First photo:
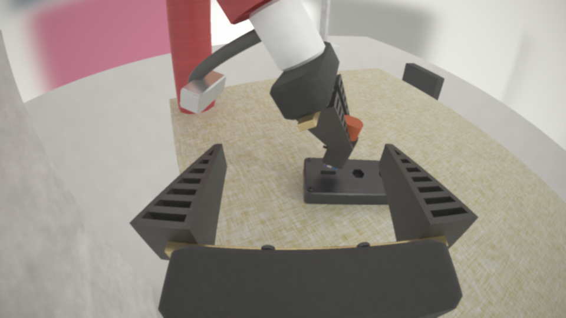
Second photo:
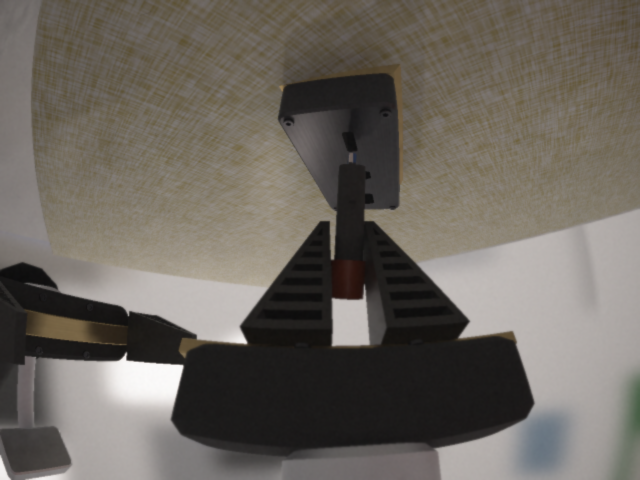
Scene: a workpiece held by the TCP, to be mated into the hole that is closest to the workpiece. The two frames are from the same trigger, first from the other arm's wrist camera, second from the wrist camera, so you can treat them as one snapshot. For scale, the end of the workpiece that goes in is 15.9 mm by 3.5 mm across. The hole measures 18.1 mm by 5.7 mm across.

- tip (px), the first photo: (330, 166)
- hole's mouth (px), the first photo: (328, 172)
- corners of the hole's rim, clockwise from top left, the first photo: (320, 170), (335, 170), (336, 174), (320, 174)
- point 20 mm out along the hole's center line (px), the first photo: (330, 160)
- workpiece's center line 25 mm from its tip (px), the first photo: (338, 151)
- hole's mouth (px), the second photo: (350, 142)
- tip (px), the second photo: (351, 158)
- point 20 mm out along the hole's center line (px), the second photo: (349, 176)
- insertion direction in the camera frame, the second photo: [0.06, -0.96, 0.26]
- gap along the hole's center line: 9.0 mm
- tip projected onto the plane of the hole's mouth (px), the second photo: (351, 144)
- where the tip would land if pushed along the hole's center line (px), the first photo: (329, 172)

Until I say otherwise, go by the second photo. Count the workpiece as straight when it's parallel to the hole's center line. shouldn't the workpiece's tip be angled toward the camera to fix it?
no

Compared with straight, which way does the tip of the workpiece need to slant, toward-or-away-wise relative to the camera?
Away from the camera

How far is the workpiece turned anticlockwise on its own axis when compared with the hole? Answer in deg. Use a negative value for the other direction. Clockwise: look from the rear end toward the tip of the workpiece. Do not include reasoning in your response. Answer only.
-14

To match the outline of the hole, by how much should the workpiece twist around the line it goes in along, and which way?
Anticlockwise, 14°.

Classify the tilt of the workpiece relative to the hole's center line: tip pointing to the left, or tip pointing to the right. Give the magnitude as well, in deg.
0°

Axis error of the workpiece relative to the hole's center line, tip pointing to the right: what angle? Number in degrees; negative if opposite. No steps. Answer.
0

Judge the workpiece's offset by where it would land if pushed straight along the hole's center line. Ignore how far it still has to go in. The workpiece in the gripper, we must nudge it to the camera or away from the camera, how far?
To the camera, 1.7 mm.

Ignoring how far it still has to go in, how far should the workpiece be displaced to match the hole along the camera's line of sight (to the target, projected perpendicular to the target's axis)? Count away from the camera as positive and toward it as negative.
-1.7 mm
